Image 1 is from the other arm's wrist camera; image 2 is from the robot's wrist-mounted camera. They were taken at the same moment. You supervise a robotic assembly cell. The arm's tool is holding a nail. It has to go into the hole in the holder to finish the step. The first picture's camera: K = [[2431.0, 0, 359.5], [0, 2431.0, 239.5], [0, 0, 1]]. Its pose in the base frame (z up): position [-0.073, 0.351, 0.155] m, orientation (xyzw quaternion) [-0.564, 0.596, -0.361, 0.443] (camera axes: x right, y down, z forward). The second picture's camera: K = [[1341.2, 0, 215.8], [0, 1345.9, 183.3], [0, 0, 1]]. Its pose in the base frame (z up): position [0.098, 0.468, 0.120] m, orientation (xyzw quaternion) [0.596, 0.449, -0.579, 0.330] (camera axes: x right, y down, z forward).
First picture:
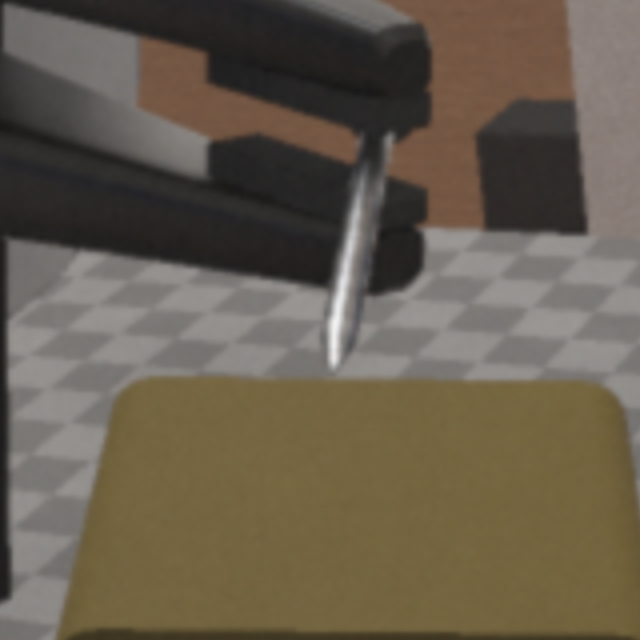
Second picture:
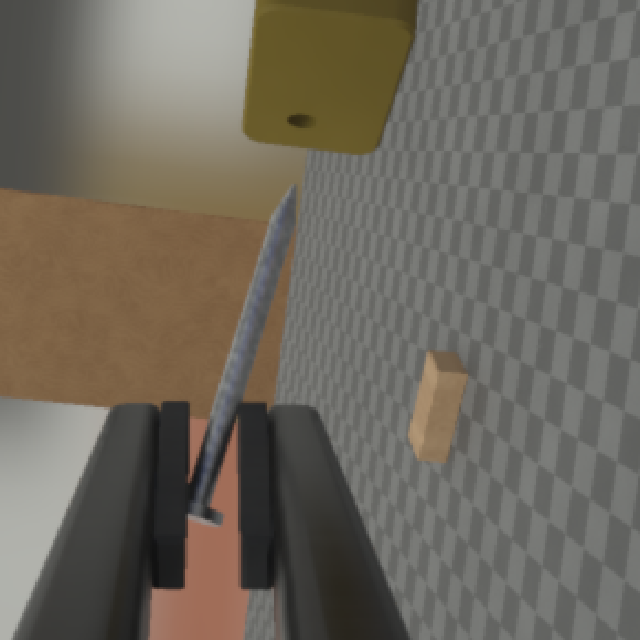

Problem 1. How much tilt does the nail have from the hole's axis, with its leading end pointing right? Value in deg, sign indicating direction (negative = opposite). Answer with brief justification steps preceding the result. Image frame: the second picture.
Leading end at x=294, y=184
20 mm back along its center line: x=227, y=405
If it were straight, that would be at x=269, y=410
The difference has a component of 42.8 px left
At about 12.28 px/mm, that's 42.8 / 12.28 = 3.5 mm
Its rear end leans asin(3.5 / 20) = 10° that way, so its leading end points right
Answer: 10
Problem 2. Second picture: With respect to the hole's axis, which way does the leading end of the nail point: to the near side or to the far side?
Near side
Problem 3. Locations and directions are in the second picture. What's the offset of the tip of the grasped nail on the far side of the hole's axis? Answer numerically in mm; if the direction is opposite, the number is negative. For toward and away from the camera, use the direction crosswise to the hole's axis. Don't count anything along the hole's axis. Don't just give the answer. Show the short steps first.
The second picture: leading end at x=294, y=184, hole at x=302, y=121
The first picture: leading end at x=332, y=373, hole at x=501, y=476
Let g be the gap along the axis, d the offset away from the second picture's camera, and s the offset to the right in the second picture
s ≈ -0.1 mm
In the second picture it looks 5.5 mm out along the axis: 0.89 g + 0.45 d = 5.5
In the first picture it looks -9.1 mm across the axis (right is positive): 0.99 d - 0.12 s = -9.1
Solving: g = 10.8 mm, d = -9.2 mm
Answer: -9.2
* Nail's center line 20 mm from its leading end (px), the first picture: x=367, y=183
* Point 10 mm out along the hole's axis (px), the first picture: x=495, y=388
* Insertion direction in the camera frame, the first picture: [-0.02, 0.40, -0.92]
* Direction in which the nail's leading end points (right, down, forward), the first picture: [-0.10, 0.55, -0.83]
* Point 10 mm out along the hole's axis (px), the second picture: x=291, y=217
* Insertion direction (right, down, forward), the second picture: [0.13, -0.91, 0.40]
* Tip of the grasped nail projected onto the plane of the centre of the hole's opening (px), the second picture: x=306, y=76
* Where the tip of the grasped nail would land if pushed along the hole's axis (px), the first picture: x=325, y=467
